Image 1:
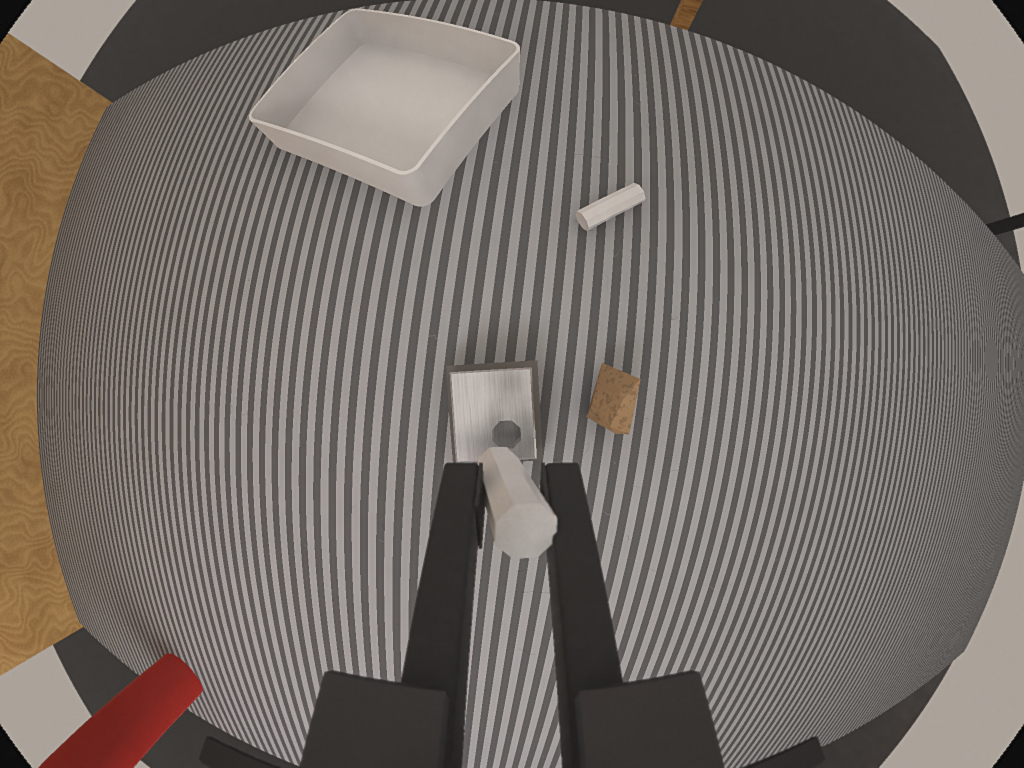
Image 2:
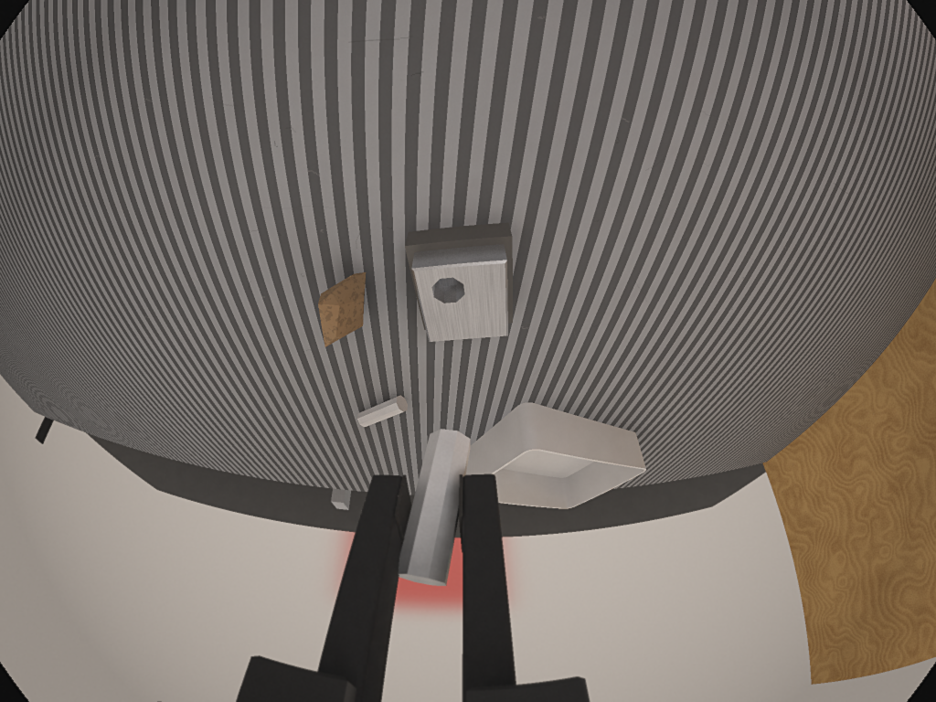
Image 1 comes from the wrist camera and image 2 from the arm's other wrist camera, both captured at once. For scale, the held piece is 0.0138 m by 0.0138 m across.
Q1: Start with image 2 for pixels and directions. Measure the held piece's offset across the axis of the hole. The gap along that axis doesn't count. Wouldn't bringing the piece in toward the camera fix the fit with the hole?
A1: Yes
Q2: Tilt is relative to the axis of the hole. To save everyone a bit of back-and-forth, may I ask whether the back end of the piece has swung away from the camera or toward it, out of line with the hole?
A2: Toward
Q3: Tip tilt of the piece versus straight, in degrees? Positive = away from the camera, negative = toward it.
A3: +4°
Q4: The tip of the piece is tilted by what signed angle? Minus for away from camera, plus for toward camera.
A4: -4°
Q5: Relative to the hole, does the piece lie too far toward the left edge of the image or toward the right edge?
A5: It lies too far toward the right edge.
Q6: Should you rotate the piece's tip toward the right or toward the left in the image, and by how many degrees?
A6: Toward the left, 10°
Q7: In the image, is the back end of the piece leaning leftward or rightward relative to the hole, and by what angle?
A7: Leftward, 10°
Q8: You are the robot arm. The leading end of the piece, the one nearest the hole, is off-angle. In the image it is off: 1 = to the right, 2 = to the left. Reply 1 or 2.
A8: 1
